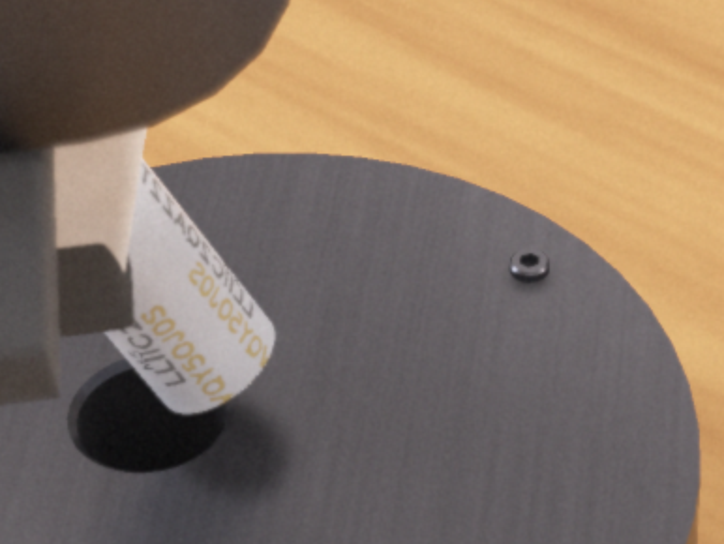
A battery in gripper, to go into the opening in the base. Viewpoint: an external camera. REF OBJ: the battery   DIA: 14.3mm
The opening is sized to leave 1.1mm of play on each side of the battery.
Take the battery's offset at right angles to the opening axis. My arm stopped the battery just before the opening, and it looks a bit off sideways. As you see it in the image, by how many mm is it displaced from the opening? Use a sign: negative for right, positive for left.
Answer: -8.2 mm
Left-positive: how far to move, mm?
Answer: 8.2 mm
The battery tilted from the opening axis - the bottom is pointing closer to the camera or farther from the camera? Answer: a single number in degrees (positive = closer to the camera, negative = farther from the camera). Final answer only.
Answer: 9
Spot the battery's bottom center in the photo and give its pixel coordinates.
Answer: x=219, y=365
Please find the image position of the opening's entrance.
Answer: x=150, y=411
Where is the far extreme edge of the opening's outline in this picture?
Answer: x=142, y=359
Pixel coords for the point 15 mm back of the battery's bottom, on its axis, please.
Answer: x=142, y=269
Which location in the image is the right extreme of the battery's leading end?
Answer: x=275, y=331
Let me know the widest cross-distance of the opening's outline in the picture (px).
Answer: 152 px
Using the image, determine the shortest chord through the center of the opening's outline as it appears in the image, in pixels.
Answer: 106 px
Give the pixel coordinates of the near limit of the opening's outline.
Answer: x=159, y=465
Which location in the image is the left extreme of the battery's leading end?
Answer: x=164, y=397
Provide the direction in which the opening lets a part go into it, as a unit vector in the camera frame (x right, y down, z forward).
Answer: [0.06, 0.70, 0.71]
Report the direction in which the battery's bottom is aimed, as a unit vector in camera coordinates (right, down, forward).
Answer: [0.49, 0.65, 0.58]
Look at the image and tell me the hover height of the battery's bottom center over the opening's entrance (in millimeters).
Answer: 6.2 mm
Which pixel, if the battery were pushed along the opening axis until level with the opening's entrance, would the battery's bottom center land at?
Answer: x=226, y=405
